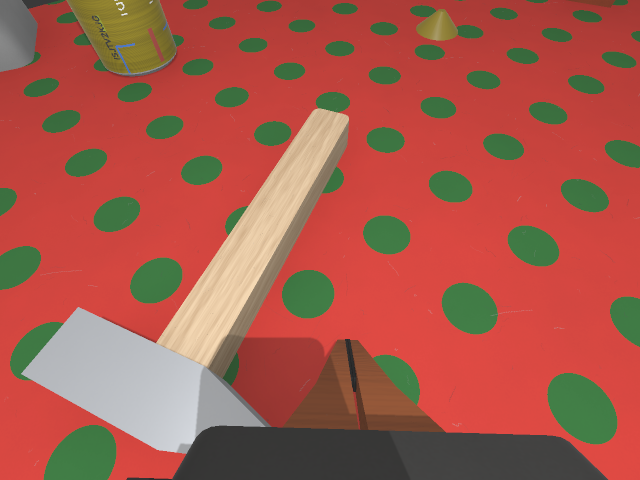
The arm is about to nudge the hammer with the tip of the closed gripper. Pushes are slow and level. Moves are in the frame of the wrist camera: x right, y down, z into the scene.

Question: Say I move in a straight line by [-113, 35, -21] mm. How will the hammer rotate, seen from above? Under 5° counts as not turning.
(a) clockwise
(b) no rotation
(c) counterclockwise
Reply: a
